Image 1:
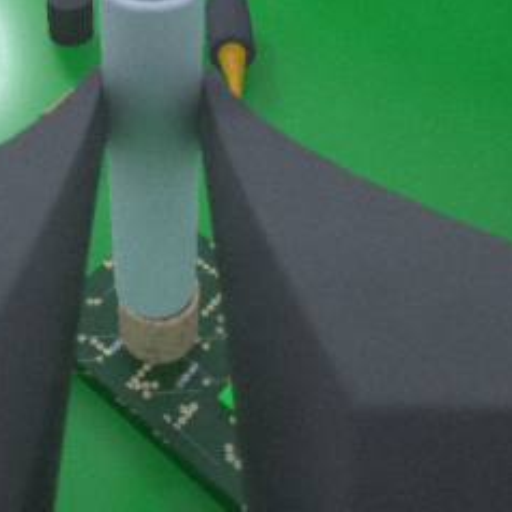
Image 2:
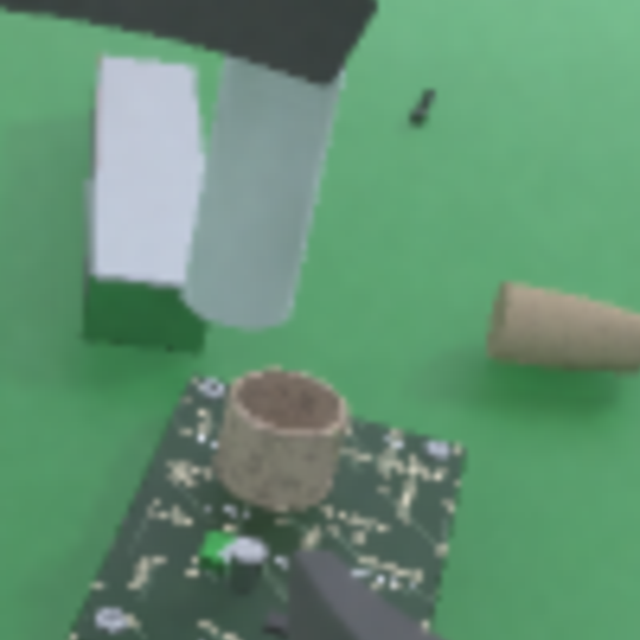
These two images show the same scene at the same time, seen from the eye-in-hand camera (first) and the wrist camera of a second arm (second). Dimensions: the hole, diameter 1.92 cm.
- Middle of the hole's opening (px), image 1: (158, 289)
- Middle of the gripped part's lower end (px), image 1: (155, 281)
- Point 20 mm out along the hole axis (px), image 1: (159, 238)
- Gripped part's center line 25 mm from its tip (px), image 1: (154, 206)
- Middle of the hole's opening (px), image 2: (289, 401)
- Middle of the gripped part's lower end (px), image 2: (236, 299)
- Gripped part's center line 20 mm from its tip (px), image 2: (258, 194)
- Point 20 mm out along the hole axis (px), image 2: (311, 306)
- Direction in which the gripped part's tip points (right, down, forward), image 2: [-0.10, 0.84, 0.54]
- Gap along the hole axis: 22.6 mm
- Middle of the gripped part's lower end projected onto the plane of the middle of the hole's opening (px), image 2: (214, 409)
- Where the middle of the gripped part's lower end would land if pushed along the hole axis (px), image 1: (154, 340)
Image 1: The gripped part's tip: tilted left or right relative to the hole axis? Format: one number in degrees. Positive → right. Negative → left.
1
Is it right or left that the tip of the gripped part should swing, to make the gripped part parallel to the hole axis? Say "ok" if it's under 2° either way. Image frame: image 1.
ok
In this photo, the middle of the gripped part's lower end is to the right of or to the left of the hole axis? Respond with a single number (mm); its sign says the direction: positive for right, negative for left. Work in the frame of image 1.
-1.0
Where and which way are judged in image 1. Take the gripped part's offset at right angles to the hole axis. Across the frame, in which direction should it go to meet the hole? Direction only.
right
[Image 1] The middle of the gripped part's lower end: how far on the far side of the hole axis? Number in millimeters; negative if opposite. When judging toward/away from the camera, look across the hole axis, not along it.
-14.9
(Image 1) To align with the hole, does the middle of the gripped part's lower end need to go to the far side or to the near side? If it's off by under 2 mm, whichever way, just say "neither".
Far side
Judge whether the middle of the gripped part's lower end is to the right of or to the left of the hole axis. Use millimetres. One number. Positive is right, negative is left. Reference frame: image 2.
-12.7
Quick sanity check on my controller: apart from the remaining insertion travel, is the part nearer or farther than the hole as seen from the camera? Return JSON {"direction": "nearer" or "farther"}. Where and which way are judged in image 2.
{"direction": "nearer"}
